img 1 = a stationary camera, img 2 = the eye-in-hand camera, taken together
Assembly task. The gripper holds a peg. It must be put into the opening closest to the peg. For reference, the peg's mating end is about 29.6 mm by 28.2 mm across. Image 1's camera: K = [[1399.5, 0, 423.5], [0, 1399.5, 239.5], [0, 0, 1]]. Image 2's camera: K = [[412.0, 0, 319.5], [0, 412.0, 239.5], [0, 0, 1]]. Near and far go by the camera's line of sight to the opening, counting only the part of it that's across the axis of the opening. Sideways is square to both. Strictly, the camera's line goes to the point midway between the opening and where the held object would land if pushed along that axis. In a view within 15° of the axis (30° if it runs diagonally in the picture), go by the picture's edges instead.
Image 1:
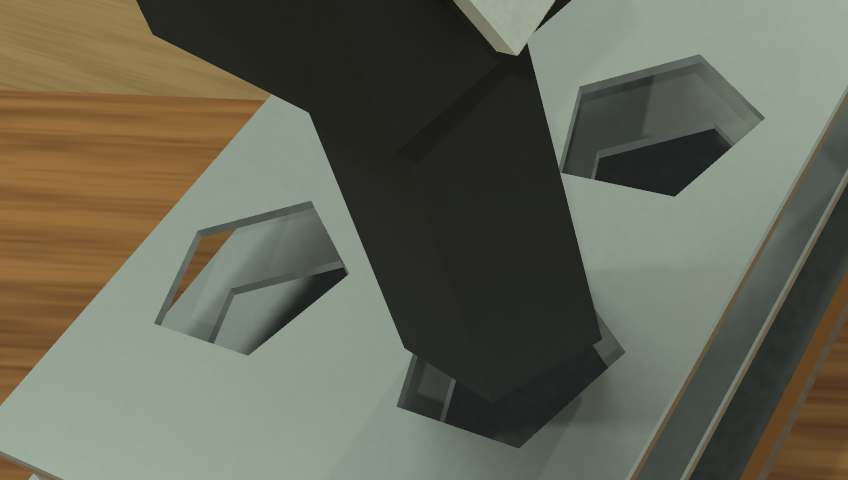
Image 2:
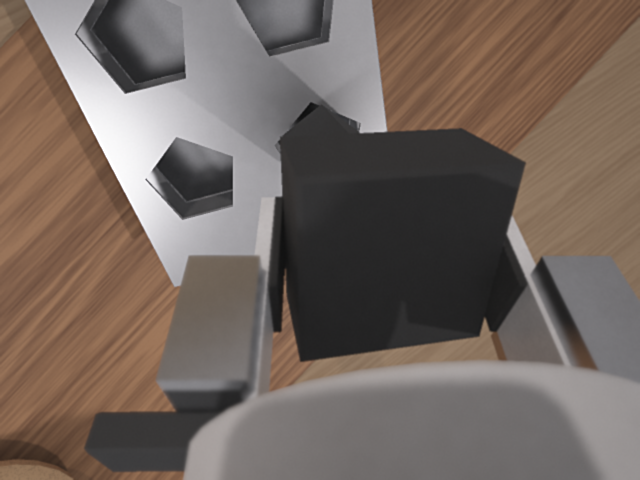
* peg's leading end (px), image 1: (504, 318)
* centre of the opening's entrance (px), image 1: (505, 350)
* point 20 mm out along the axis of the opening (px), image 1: (470, 261)
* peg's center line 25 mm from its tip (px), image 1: (466, 199)
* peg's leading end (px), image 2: (321, 146)
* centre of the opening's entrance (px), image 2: (320, 147)
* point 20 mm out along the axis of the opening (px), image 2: (330, 166)
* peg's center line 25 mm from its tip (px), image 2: (336, 168)
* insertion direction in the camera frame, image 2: [-0.17, -0.52, 0.84]
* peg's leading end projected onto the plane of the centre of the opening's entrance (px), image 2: (319, 142)
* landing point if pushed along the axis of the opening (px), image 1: (512, 339)
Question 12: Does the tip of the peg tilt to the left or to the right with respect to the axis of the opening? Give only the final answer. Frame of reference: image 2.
left
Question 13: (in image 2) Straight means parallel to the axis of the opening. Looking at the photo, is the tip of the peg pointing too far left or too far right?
It's pointing too far left.
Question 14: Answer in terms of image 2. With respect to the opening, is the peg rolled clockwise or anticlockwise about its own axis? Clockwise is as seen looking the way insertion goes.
clockwise
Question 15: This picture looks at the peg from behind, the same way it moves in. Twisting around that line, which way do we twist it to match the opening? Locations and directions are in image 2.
Counterclockwise.
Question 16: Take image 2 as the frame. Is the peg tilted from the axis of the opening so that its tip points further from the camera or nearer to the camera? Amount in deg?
0.7° further
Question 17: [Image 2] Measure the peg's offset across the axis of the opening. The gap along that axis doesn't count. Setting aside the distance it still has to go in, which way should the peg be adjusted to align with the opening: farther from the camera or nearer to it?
Farther
